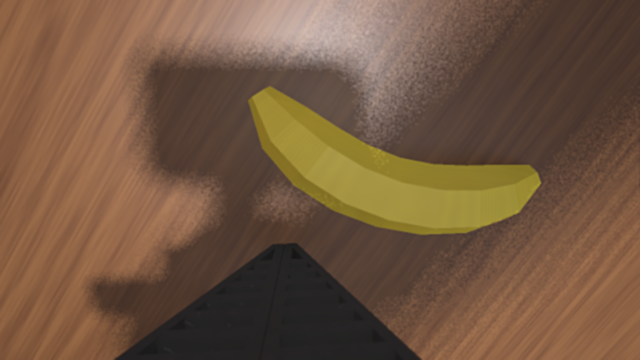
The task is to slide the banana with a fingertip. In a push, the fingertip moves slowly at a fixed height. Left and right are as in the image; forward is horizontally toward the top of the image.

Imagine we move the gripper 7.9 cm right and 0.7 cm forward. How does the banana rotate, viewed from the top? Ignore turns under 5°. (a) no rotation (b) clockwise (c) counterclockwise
a
